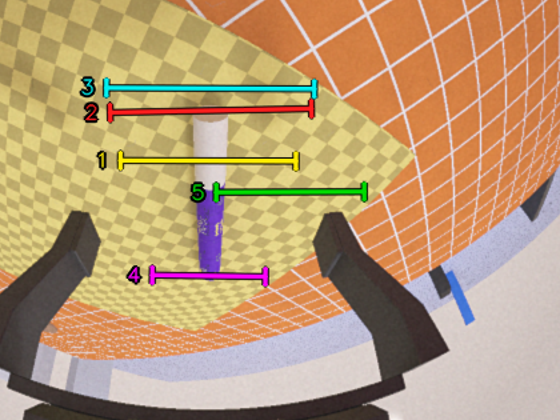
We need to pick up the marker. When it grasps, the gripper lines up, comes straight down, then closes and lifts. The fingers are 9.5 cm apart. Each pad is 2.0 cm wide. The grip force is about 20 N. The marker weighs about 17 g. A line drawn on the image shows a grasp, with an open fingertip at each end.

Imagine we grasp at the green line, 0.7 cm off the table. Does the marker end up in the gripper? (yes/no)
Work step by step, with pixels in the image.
Open fingertips: (216, 192) and (364, 191)
Way in: a finger hits the marker at (210, 215).
Answer: no
